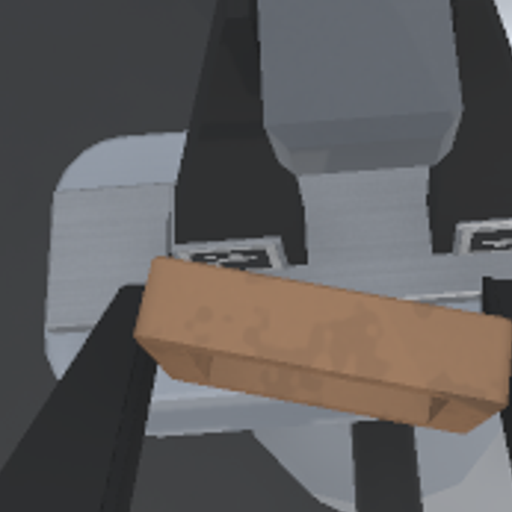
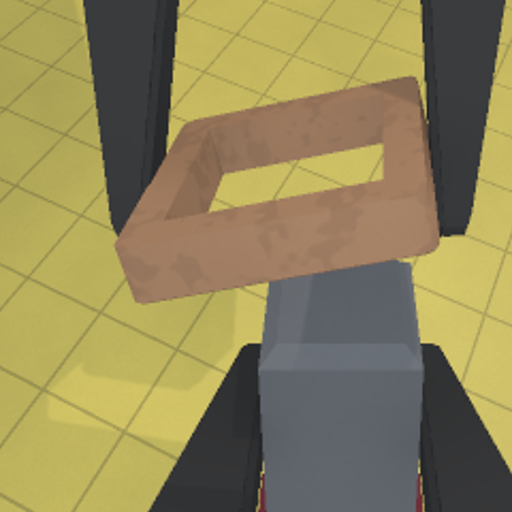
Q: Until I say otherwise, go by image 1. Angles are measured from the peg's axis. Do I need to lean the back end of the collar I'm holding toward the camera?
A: No.

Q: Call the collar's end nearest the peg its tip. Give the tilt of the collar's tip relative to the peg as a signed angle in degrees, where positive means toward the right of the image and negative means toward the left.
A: +14°

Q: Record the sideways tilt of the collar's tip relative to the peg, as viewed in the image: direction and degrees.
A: Right, 14°

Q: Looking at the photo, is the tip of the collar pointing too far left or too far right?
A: It's pointing too far right.

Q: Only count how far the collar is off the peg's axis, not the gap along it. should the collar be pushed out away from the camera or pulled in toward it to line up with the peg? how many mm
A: pulled in toward the camera, 1 mm

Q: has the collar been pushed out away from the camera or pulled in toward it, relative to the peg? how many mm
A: pushed out away from the camera, 1 mm

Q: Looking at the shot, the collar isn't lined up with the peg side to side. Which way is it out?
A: Left

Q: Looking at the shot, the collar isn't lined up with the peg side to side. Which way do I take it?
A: Right
